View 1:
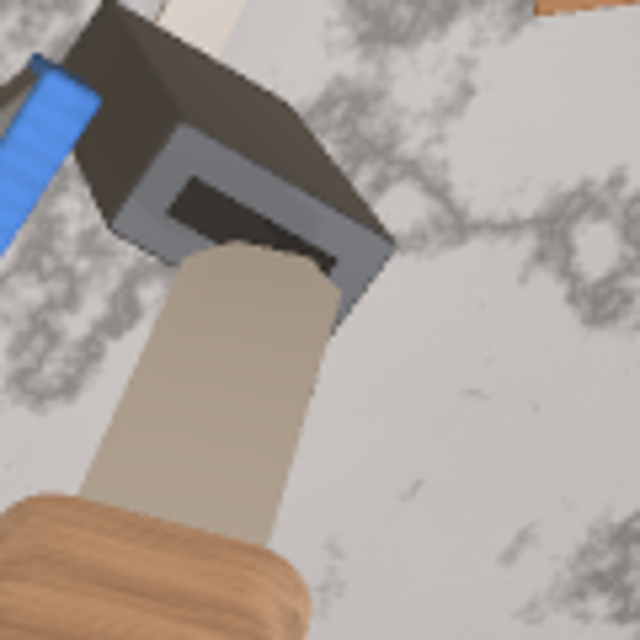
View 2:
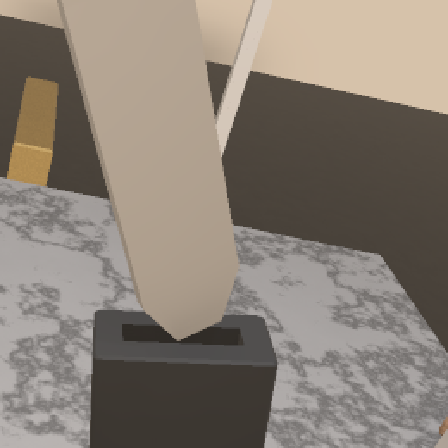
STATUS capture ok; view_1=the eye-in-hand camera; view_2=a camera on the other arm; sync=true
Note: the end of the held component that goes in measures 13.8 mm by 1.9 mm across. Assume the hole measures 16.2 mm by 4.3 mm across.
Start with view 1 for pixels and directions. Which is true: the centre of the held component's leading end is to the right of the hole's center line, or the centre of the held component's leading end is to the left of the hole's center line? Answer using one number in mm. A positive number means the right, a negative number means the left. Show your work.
Tip at (271, 254), hole at (252, 236)
Gap along the axis ≈ 1.2 mm
Pushed straight in, it lands at (268, 249)
Its miss has a component of 17.9 px to the right
Scale that way ≈ 11.05 px/mm
Offset = 17.9 / 11.05 = 1.6 mm
=> 1.6

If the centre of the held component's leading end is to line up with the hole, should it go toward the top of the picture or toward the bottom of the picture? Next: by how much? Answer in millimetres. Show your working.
Tip at (271, 254), hole at (252, 236)
Gap along the axis ≈ 1.2 mm
Pushed straight in, it lands at (268, 249)
Its miss has a component of 12.8 px toward the bottom of the picture
Scale that way ≈ 10.43 px/mm
Offset = 12.8 / 10.43 = 1.2 mm
=> up, 1.2 mm

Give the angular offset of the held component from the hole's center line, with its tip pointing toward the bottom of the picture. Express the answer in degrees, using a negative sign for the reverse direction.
-2

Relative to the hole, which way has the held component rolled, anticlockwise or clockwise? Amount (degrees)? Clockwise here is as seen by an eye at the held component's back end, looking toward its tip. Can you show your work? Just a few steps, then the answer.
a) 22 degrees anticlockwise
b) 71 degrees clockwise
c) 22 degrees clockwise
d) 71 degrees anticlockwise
Across its tip, its midline runs from (234, 245) to (308, 262)
Matched to the hole, that would run from (240, 233) to (302, 274)
So it's rolled about 22° anticlockwise
=> a

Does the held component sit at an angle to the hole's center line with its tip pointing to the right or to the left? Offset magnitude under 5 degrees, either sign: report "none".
right
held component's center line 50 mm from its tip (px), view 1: (188, 478)
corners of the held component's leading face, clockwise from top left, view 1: (235, 240), (309, 258), (306, 267), (233, 250)
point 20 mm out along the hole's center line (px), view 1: (299, 313)
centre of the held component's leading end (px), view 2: (198, 328)
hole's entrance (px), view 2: (182, 334)
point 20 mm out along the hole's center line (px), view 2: (195, 199)
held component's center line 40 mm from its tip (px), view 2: (139, 58)
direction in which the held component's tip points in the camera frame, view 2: [0.25, 0.76, 0.61]
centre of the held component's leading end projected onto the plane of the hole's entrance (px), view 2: (197, 336)

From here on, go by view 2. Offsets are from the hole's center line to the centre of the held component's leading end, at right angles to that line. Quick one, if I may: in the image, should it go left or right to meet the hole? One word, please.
left

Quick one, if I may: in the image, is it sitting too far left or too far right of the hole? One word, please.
right
